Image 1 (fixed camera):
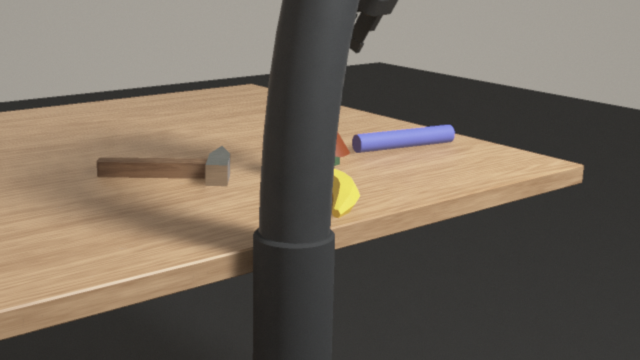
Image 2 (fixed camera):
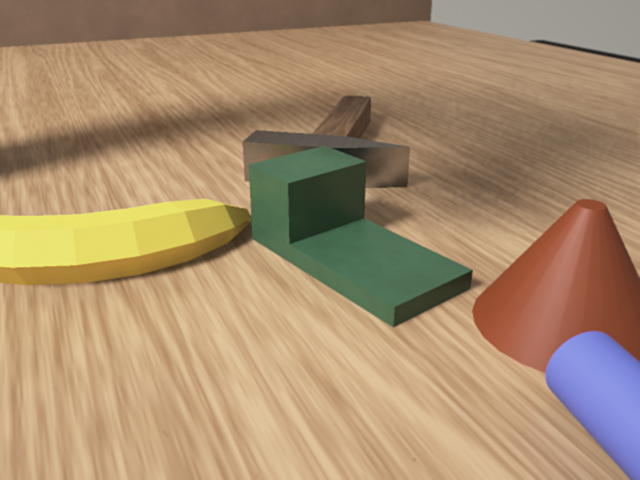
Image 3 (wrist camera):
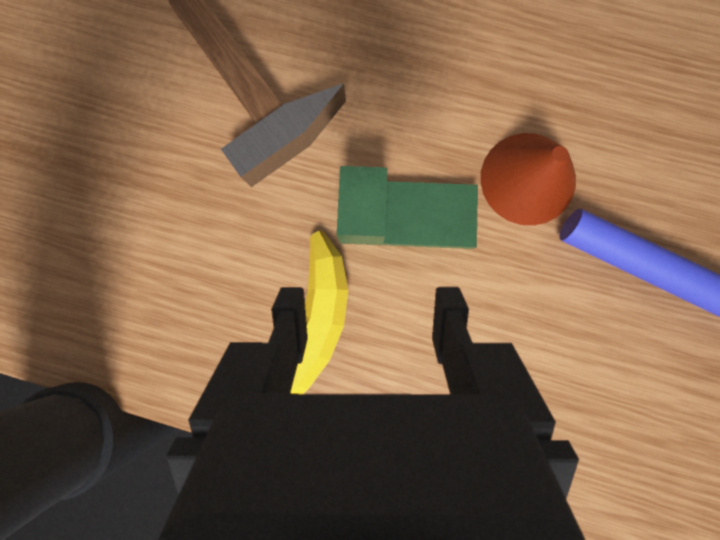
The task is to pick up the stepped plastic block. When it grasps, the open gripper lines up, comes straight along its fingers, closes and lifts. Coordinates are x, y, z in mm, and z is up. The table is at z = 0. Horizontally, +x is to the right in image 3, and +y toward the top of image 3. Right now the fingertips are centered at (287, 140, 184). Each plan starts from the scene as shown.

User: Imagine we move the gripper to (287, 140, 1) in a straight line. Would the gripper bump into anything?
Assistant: Yes.

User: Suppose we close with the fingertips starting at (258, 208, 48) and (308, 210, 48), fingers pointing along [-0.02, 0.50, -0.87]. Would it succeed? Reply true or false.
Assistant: true

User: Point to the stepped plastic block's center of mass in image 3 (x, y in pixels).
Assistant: (386, 210)

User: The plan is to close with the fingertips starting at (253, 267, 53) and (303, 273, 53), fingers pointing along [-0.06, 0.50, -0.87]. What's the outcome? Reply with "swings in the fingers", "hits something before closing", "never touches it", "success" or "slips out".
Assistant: never touches it

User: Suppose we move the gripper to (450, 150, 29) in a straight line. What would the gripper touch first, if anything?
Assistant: Nothing

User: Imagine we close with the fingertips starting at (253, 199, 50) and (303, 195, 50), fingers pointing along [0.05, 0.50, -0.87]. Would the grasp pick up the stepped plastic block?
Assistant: No.

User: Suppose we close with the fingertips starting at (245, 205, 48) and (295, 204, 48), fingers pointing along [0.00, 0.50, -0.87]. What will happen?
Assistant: A finger hits the stepped plastic block on the way in.

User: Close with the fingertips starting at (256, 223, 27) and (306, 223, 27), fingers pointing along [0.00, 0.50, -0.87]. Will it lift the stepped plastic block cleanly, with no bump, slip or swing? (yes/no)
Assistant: yes

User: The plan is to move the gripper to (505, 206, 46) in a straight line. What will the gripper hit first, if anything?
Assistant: Nothing

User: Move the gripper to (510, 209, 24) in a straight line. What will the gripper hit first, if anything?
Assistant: The rod

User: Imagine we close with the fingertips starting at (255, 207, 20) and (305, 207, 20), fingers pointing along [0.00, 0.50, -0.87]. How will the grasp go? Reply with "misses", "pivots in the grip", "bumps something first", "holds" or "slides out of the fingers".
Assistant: bumps something first
